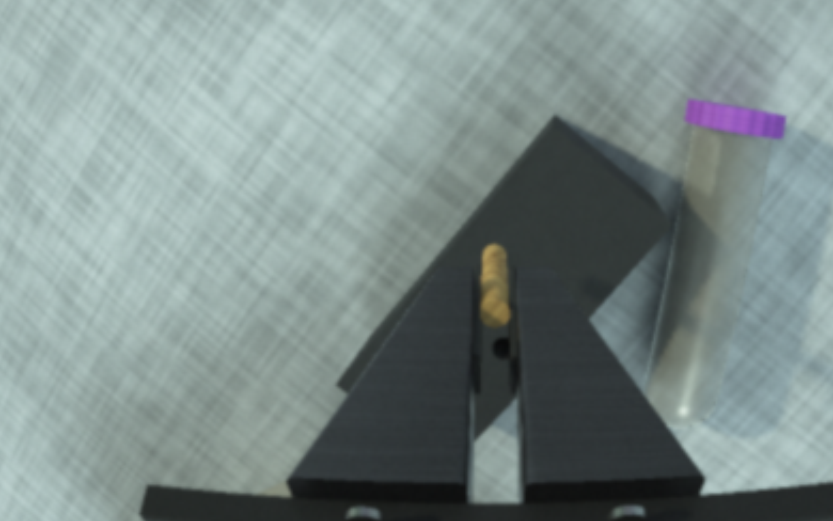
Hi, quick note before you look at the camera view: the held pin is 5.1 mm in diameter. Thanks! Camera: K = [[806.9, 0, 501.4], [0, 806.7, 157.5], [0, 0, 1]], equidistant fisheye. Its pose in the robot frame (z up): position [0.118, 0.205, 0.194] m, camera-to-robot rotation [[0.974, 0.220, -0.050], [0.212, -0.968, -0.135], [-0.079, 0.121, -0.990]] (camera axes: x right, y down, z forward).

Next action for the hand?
Tilt the held pin's rear end 4.8° left, pivoting on its tip. Move the held pin 8 mm right and 27 mm away from the camera. Then push it straight in.
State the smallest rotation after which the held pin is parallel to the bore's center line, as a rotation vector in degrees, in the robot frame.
[1, -5, 0]
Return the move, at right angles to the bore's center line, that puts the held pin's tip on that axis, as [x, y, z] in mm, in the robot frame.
[6.9, -27.8, 0.0]
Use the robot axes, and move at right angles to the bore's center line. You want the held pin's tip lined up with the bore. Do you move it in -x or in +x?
+x
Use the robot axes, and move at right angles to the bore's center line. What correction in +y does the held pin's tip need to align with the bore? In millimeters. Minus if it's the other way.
-28
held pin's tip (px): [494, 255]
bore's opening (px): [504, 348]
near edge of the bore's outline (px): [507, 337]
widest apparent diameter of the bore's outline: 25 px
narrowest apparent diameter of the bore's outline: 23 px
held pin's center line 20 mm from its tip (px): [494, 279]
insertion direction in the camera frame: [0.08, -0.12, 0.99]
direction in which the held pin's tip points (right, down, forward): [-0.01, -0.11, 0.99]
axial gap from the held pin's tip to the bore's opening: 17 mm
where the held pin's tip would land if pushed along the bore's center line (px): [500, 238]
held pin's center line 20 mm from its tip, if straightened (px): [485, 279]
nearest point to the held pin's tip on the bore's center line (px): [498, 374]
